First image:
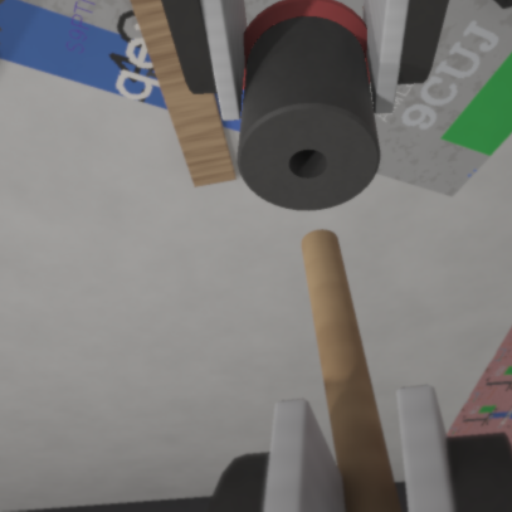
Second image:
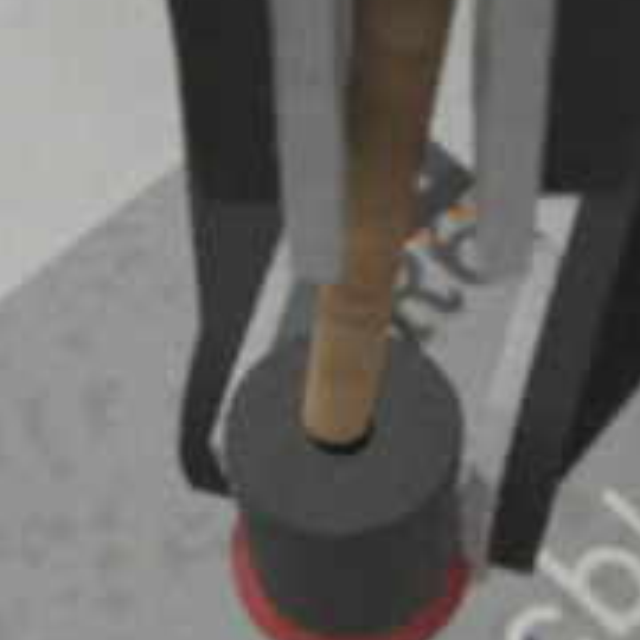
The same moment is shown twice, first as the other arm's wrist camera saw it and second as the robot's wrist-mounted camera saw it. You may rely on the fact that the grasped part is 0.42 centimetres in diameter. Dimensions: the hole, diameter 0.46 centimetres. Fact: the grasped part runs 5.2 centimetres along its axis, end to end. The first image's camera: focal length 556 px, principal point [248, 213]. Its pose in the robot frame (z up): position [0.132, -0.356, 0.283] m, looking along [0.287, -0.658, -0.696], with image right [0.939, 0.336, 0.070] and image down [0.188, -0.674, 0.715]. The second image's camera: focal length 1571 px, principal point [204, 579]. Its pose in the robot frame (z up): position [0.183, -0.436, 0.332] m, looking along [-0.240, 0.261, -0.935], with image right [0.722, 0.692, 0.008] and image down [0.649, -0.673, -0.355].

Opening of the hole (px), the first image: [307, 164]
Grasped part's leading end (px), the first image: [319, 242]
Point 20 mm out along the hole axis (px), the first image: [311, 305]
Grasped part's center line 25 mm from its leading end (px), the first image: [364, 469]
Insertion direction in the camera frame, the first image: [0.06, -0.73, 0.68]
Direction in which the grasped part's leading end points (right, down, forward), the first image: [-0.05, -0.69, 0.73]
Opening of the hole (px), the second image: [342, 428]
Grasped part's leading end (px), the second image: [336, 414]
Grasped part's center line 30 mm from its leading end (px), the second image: [391, 95]
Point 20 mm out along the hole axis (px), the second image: [330, 266]
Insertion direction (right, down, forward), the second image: [0.11, 0.38, 0.92]
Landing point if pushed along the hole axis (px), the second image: [341, 477]
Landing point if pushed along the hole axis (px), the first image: [317, 186]
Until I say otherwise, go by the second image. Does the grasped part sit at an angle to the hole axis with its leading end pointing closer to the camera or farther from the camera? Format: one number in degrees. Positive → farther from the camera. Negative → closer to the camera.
0
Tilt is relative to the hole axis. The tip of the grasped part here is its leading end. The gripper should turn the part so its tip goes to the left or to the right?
So the tip goes to the right.
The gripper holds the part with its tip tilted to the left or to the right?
The tip is tilted to the left.
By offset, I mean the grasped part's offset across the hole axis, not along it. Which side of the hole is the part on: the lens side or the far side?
the lens side
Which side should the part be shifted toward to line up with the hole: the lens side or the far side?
the far side
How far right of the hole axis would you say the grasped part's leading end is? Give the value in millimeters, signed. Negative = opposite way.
-0.3
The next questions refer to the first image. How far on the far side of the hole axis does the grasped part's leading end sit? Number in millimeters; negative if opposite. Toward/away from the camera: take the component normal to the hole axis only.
3.7
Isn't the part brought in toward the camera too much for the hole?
No
